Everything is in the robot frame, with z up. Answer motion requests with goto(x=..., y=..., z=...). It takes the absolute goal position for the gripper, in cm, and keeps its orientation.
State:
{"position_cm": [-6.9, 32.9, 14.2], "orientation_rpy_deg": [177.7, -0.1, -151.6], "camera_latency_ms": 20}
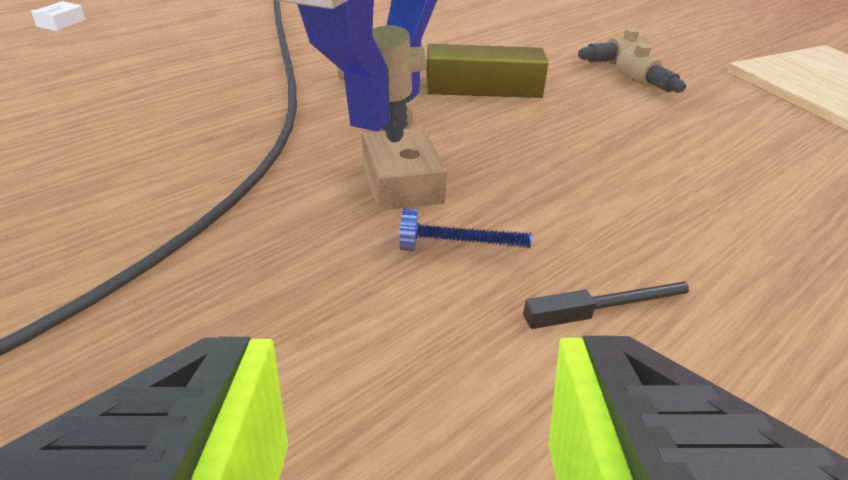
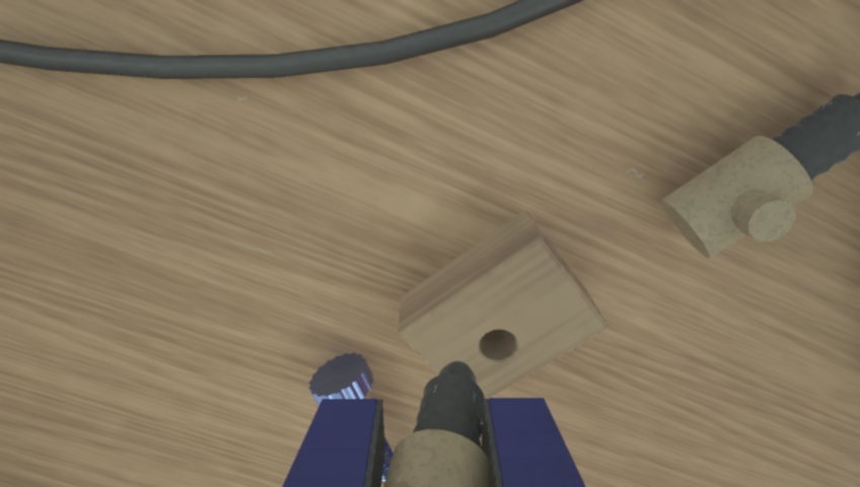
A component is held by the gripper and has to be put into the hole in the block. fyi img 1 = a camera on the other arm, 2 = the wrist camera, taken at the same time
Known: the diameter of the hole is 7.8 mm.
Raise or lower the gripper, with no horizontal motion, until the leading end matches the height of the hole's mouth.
goto(x=-6.9, y=32.9, z=13.2)
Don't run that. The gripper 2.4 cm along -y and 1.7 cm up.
goto(x=-6.9, y=30.5, z=15.9)
